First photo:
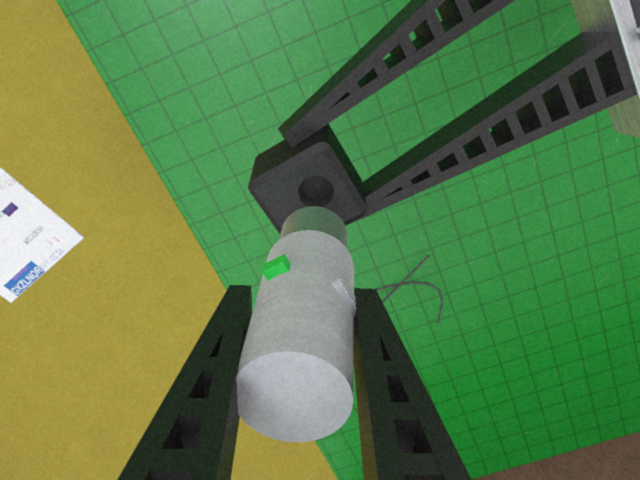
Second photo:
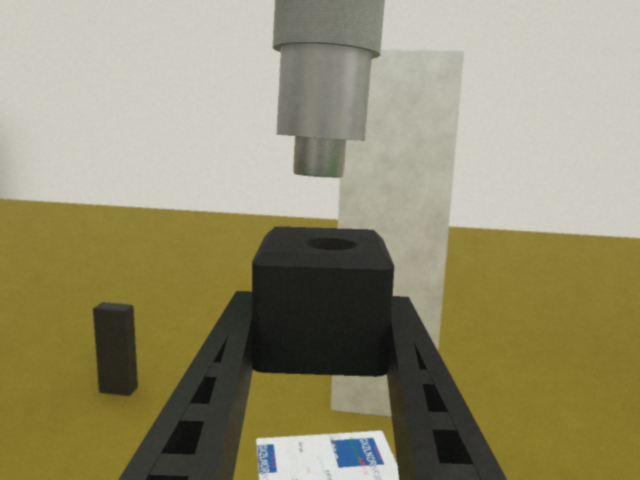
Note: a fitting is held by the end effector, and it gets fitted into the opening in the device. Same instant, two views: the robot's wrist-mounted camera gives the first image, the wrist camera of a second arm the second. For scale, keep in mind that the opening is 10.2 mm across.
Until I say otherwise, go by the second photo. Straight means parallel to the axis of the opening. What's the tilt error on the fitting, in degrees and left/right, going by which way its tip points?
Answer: 2° left
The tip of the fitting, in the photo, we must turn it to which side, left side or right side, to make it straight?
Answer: right
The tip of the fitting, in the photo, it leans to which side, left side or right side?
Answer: left
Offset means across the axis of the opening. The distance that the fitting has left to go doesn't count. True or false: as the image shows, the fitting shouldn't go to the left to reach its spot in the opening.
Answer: True
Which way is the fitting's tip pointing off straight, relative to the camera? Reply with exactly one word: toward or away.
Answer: toward
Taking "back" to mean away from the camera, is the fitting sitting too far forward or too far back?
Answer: too far back
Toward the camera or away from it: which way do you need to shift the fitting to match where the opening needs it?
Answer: Toward
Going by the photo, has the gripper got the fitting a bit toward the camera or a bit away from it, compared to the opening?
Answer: A bit away from the camera, 1.8 mm.
